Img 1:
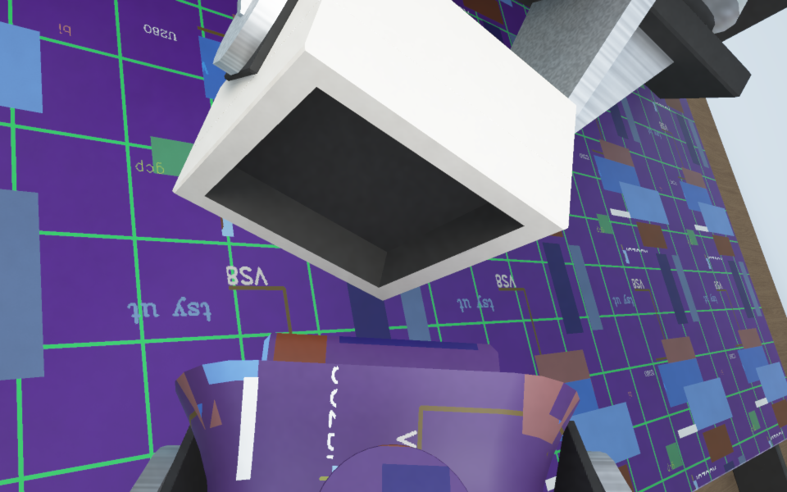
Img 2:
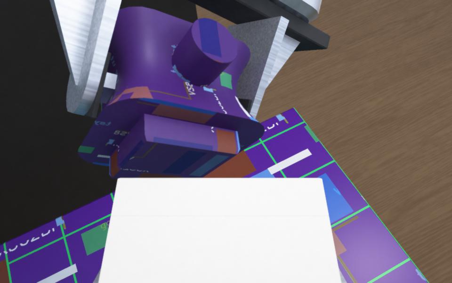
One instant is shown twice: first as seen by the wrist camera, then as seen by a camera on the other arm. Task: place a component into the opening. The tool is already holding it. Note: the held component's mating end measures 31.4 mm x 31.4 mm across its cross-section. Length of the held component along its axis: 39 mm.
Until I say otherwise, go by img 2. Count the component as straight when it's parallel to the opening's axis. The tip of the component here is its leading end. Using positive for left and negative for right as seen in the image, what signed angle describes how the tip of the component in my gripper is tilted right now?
-7°

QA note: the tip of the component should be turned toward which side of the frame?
Left

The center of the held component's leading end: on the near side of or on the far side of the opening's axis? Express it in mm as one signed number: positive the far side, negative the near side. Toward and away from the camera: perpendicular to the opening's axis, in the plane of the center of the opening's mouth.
9.3

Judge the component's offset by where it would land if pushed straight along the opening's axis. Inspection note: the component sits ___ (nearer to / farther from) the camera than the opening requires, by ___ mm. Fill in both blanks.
Farther from, 9.3 mm

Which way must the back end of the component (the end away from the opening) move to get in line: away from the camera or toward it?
Away from the camera

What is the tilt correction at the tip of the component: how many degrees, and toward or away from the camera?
9° toward the camera

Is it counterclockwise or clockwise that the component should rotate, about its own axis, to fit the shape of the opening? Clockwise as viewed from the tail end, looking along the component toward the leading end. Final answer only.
clockwise

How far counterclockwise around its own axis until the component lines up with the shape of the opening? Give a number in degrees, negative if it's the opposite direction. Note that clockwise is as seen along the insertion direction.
-32

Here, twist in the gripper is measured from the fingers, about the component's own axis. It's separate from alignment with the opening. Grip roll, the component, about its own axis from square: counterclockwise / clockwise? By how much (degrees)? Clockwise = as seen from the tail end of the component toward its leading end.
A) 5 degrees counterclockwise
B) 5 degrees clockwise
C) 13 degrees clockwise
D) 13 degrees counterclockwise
B

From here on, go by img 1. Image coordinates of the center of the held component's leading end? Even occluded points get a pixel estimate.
(373, 379)

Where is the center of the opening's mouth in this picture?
(354, 210)

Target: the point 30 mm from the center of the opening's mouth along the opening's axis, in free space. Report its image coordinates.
(301, 401)

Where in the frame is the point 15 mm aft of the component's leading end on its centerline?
(371, 479)

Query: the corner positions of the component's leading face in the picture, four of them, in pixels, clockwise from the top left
(272, 332), (490, 344), (450, 415), (281, 407)

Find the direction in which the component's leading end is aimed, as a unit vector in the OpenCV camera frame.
[0.01, -0.83, 0.56]

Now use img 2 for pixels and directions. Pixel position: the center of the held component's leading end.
(173, 166)

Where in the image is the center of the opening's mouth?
(219, 216)

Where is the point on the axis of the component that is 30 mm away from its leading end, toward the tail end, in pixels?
(168, 88)

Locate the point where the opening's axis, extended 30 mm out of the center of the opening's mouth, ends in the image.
(219, 127)

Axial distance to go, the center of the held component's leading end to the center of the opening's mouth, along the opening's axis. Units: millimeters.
20.4 mm

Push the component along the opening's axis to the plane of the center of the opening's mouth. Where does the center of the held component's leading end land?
(167, 228)

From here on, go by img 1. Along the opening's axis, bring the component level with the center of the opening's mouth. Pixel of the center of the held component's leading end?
(398, 266)

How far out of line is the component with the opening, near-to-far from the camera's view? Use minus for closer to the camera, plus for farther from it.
+14.5 mm

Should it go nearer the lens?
Yes

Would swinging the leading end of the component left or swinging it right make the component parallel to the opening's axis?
right

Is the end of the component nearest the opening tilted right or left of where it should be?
left
